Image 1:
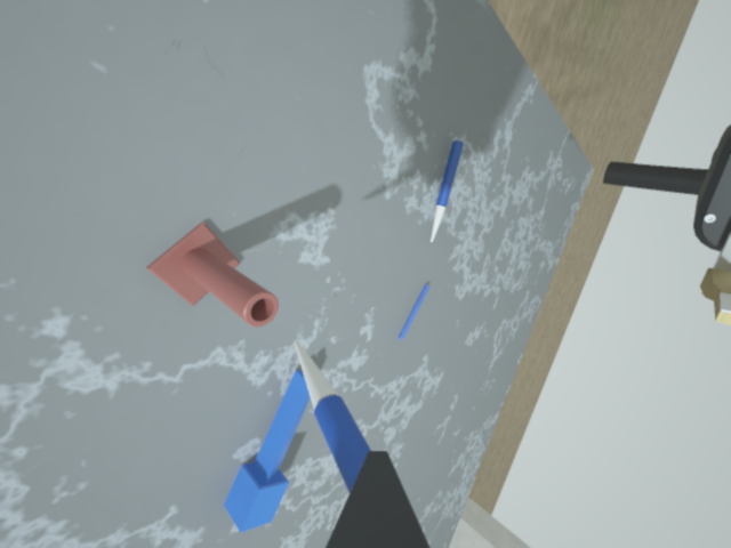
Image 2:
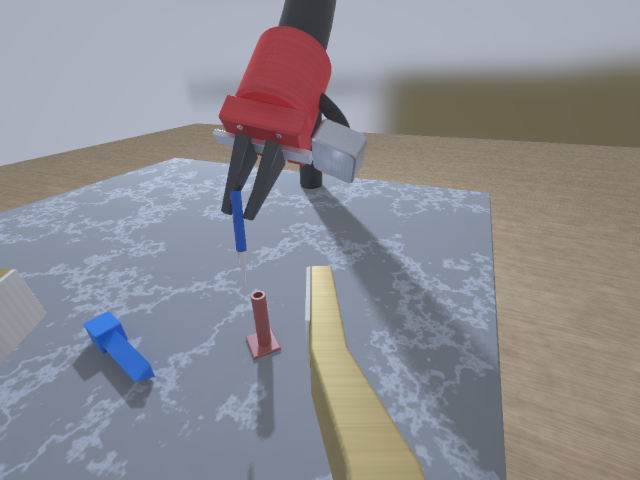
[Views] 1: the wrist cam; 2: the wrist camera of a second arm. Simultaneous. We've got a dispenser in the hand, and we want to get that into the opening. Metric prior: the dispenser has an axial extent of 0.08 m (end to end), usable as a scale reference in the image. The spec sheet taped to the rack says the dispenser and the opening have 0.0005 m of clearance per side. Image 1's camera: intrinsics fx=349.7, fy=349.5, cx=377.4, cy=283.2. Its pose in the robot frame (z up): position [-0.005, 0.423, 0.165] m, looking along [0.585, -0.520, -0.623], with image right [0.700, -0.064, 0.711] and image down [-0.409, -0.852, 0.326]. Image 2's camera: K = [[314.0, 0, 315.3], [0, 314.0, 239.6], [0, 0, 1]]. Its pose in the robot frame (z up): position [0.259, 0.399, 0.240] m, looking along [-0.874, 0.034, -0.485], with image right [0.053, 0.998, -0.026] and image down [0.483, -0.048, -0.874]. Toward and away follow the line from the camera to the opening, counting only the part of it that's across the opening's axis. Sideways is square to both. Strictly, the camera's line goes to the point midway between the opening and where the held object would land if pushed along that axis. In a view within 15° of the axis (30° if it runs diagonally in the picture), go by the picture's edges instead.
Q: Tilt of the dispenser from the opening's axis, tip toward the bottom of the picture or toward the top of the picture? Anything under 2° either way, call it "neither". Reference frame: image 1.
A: up
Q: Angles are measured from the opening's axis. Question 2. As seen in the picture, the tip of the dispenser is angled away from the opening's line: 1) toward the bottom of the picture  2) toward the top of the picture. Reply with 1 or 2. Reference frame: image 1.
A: 2
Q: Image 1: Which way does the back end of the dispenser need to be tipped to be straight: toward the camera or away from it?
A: The back end needs to be tipped away from the camera.
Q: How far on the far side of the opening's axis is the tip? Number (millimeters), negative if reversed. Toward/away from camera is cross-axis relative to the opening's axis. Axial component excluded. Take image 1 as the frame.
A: 9
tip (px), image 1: (297, 343)
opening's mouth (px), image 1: (262, 310)
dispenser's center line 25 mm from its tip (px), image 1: (321, 393)
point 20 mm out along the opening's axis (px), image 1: (294, 333)
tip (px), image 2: (245, 284)
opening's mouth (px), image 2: (258, 294)
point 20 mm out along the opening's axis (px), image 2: (255, 276)
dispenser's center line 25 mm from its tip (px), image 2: (242, 256)
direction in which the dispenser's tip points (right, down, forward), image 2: [0.06, 0.98, 0.20]
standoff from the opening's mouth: 14 mm
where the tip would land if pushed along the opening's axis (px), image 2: (247, 297)
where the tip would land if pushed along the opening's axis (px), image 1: (274, 326)
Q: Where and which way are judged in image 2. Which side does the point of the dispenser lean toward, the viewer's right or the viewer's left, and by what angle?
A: The viewer's left, 3°
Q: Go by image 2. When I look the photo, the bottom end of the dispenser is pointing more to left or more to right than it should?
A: left
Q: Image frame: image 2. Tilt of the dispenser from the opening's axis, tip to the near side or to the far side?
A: near side
